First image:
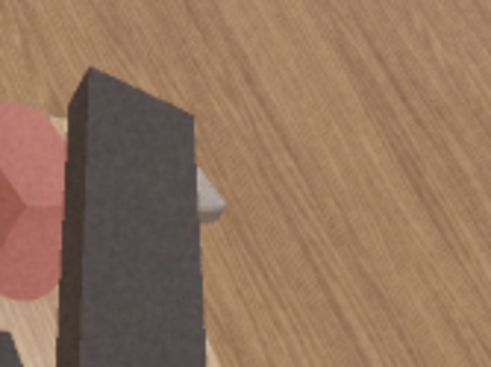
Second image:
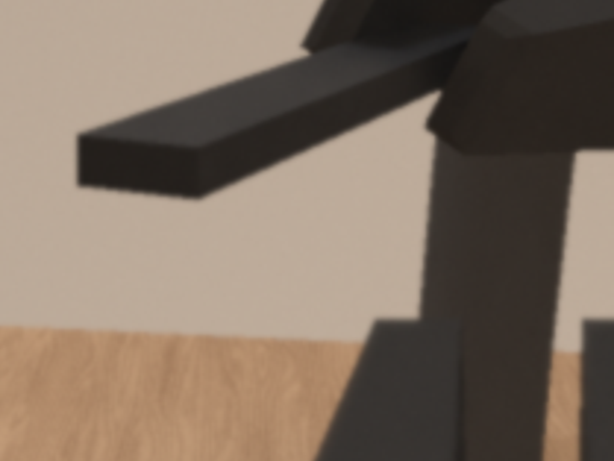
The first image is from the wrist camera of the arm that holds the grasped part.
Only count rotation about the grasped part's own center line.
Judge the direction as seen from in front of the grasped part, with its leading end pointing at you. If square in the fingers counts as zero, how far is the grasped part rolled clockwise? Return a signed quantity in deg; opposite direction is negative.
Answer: -27.5
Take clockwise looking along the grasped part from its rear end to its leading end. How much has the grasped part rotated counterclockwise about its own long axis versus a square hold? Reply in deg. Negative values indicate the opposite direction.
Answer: -27.5
